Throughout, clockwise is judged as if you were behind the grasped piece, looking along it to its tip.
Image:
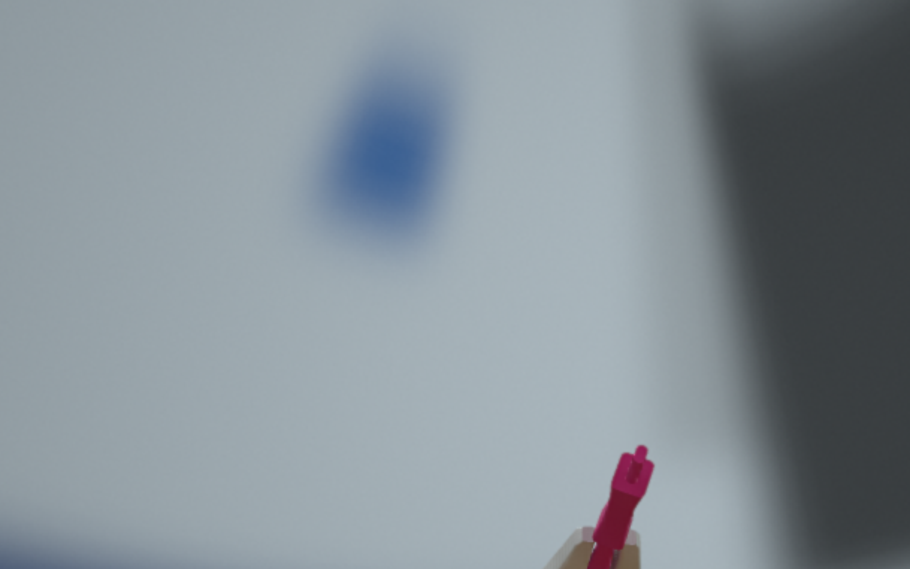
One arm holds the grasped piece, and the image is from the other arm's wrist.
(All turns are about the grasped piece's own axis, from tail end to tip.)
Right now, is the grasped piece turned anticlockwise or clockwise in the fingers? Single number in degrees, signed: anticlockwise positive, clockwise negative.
17
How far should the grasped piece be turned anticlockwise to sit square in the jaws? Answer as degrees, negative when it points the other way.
-17
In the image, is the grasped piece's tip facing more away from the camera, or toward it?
toward
